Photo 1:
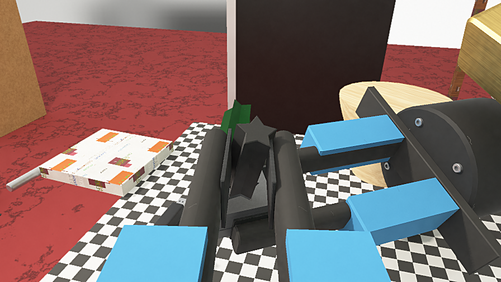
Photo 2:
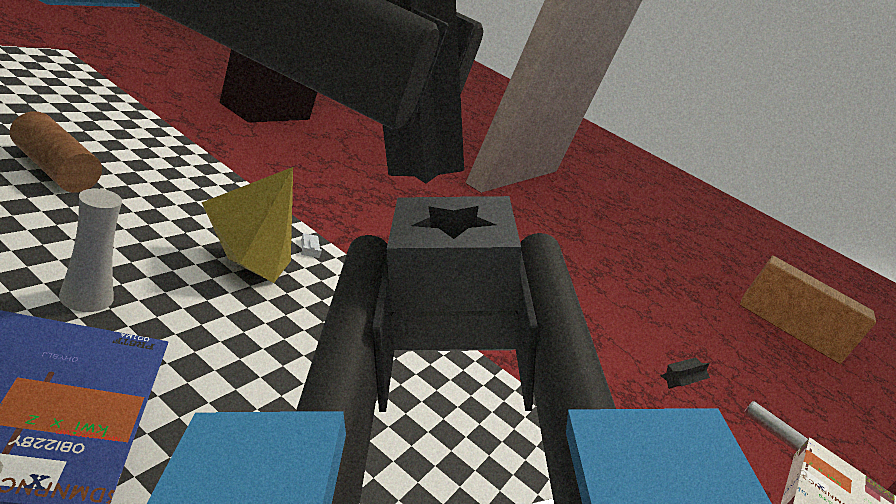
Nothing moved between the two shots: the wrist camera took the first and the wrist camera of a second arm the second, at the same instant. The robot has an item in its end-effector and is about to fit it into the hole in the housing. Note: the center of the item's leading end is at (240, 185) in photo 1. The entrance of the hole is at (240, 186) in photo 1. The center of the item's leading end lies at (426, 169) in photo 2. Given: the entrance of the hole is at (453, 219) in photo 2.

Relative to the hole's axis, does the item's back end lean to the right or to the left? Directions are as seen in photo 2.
Left
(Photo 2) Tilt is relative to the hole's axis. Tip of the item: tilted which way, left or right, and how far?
3° to the right
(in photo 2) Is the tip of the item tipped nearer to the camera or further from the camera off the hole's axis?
Further
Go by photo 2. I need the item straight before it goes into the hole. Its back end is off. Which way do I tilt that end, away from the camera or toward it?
Away from the camera.
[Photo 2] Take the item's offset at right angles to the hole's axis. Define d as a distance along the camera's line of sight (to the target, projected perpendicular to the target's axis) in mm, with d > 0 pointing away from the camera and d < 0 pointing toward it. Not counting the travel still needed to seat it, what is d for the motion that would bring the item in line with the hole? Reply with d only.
-3.0
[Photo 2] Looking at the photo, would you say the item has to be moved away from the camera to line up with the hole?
No
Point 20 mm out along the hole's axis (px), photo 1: (245, 160)
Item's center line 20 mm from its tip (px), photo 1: (248, 158)
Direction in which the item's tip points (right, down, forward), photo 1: [-0.19, 0.63, 0.76]
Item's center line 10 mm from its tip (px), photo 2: (422, 121)
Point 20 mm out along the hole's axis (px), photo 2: (452, 123)
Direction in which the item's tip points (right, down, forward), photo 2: [0.06, 0.87, 0.49]
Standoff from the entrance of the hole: 9.9 mm
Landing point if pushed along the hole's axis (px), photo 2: (428, 214)
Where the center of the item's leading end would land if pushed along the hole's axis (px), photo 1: (238, 197)
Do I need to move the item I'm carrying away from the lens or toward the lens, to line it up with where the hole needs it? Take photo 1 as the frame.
I need to move it away from the lens.
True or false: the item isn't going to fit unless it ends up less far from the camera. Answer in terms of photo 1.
False
